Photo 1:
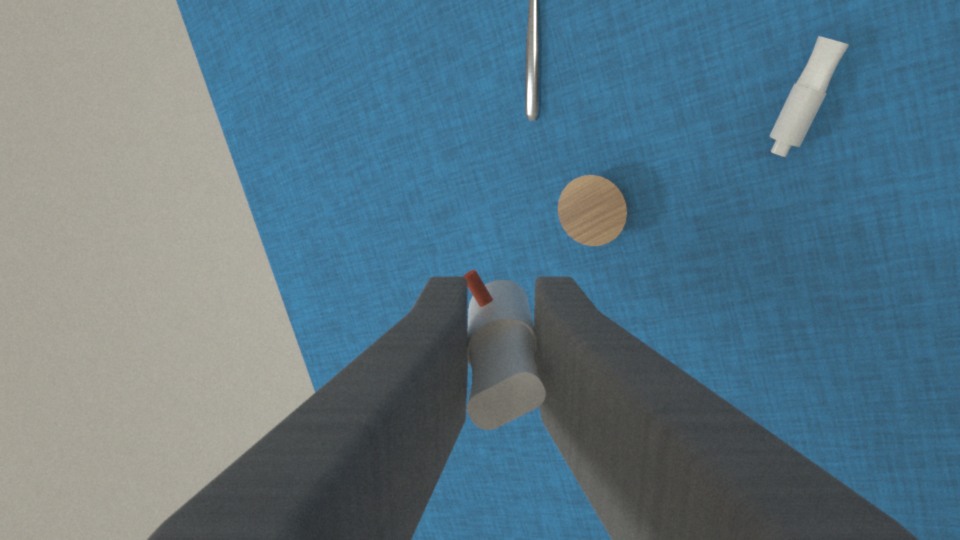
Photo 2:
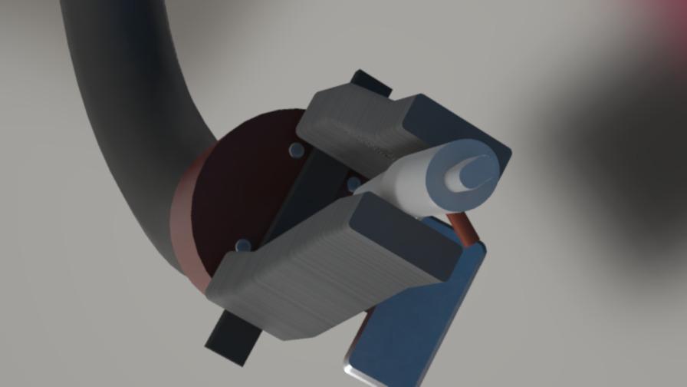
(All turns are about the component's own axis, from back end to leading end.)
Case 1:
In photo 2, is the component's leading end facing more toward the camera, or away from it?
Toward
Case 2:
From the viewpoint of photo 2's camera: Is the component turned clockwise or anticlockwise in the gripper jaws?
Clockwise
